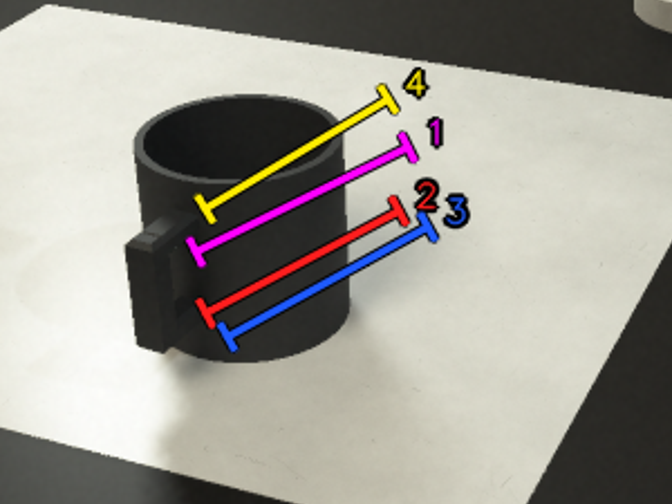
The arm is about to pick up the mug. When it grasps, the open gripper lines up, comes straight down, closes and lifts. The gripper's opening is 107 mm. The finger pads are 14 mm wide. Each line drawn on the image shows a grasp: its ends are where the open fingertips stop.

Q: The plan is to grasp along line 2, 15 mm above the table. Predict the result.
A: A finger hits the mug on the way in.
